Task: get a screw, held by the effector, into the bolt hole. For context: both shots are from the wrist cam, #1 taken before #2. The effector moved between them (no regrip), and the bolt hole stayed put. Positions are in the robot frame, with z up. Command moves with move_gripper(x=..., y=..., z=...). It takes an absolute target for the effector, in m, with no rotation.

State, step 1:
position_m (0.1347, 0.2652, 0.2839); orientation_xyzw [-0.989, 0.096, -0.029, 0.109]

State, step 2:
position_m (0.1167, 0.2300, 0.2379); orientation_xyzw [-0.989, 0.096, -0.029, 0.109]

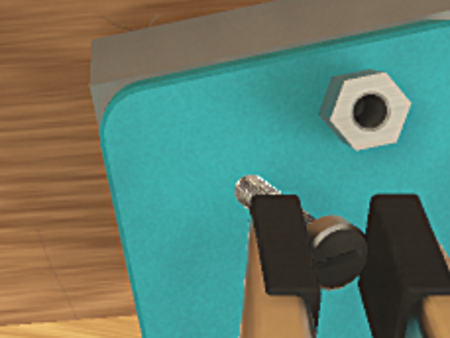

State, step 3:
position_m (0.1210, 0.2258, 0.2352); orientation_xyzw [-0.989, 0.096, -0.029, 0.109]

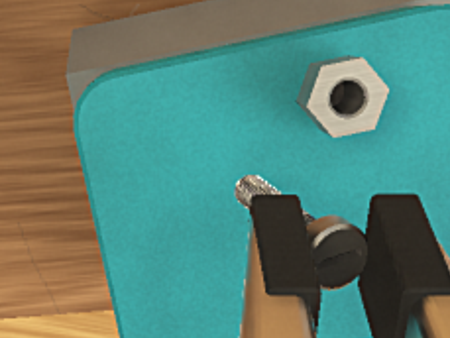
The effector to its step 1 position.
move_gripper(x=0.1347, y=0.2652, z=0.2839)
